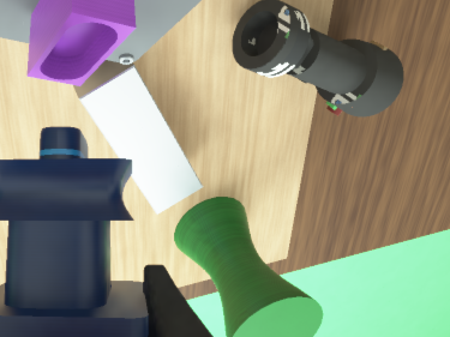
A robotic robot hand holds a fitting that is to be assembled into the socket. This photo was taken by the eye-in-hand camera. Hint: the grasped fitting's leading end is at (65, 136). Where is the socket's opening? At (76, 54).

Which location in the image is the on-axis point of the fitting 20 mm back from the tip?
(64, 212)
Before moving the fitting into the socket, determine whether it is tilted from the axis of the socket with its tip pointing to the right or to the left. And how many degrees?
0 degrees
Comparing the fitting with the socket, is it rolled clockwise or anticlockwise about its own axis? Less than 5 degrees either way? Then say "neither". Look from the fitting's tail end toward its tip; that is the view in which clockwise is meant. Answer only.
anticlockwise
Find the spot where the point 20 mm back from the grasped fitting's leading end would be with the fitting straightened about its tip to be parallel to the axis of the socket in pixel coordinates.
(64, 210)
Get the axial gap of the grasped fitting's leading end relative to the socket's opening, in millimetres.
22.6
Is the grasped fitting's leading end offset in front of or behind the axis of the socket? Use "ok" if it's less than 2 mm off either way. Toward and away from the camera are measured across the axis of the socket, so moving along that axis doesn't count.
behind
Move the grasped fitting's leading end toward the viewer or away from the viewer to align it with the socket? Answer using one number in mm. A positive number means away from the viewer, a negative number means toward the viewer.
-6.3
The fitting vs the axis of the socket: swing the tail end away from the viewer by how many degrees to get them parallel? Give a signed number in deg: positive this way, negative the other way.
-10
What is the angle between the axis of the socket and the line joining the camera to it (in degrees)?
60
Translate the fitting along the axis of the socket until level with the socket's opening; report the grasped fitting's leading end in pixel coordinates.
(67, 64)
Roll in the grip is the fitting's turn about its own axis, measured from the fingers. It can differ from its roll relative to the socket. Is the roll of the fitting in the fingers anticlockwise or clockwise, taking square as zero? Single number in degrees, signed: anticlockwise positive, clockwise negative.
5
